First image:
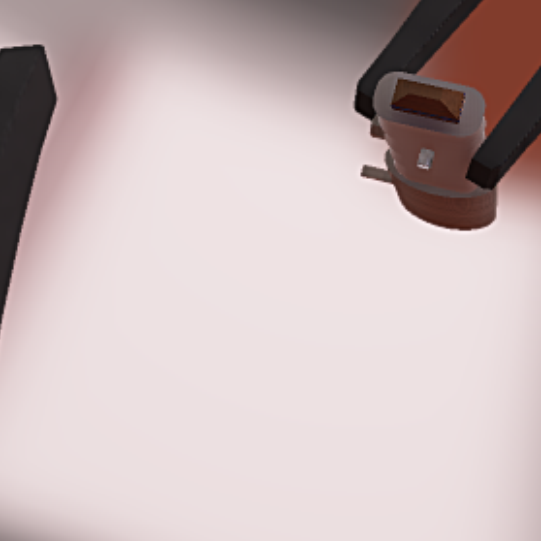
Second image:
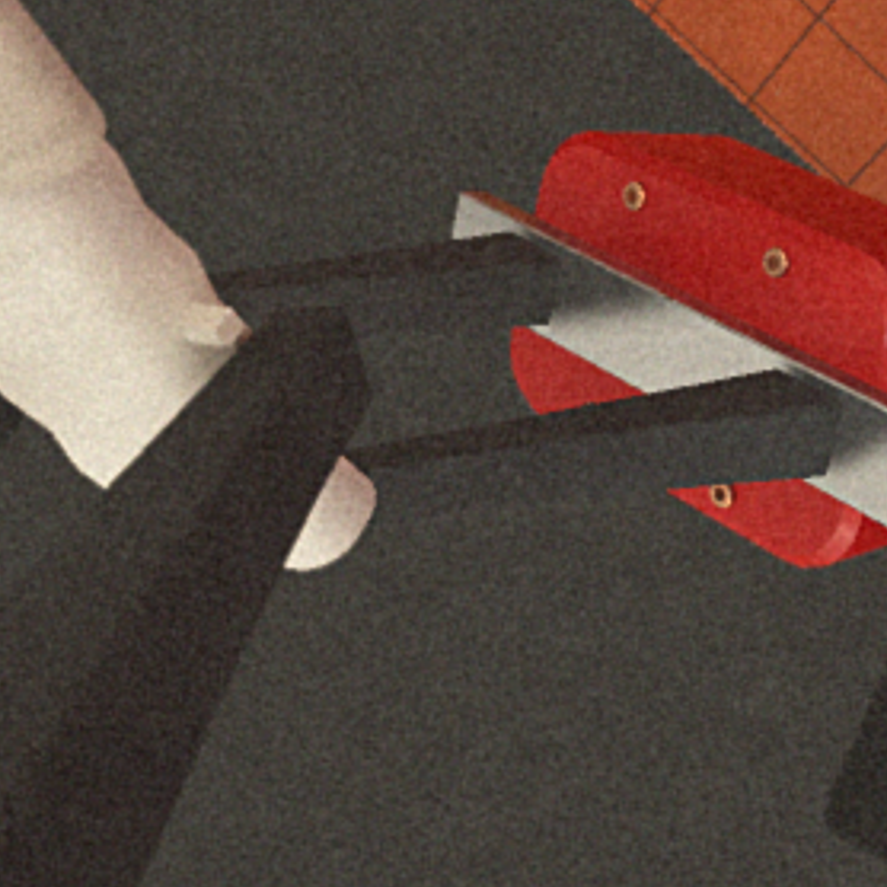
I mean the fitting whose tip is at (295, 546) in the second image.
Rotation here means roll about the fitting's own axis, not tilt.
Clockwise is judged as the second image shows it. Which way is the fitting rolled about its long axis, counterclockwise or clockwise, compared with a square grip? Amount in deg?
18 degrees clockwise
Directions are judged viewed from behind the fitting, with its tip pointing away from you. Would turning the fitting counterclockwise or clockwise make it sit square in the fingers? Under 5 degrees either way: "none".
counterclockwise
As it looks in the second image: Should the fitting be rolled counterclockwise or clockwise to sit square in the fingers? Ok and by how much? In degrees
18 degrees counterclockwise
